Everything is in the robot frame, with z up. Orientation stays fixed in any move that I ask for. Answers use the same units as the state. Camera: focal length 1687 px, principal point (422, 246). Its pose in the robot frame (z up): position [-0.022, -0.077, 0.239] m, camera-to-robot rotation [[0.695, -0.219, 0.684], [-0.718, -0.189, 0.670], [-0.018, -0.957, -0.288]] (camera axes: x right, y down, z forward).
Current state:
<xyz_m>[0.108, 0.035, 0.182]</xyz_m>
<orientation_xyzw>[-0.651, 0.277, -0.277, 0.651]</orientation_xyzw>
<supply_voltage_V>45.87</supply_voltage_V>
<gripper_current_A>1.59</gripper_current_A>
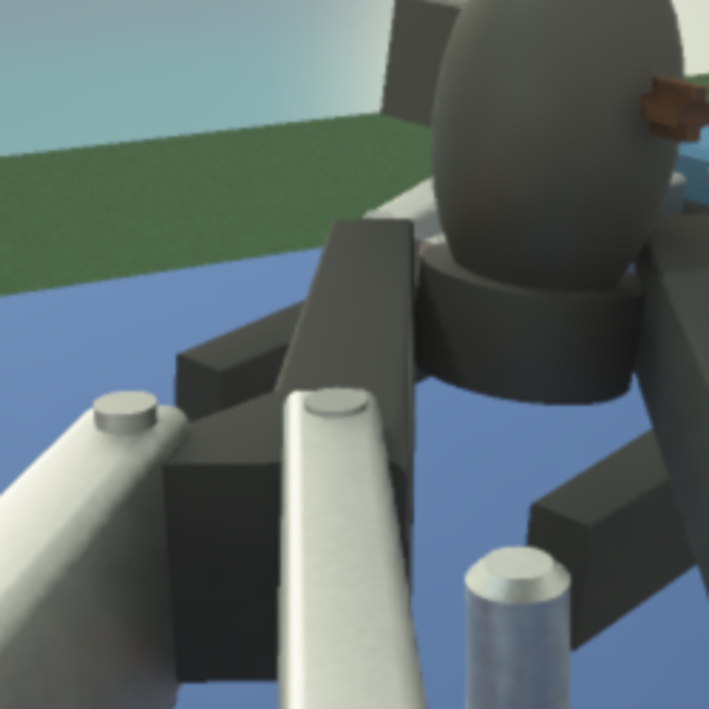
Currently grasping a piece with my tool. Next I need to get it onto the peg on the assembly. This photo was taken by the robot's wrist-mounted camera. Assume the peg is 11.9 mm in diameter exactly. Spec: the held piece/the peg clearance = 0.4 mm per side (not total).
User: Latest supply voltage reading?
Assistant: 45.87 V
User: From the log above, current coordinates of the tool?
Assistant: [0.108, 0.035, 0.182]
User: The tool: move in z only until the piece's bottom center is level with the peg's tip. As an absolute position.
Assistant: [0.108, 0.035, 0.155]
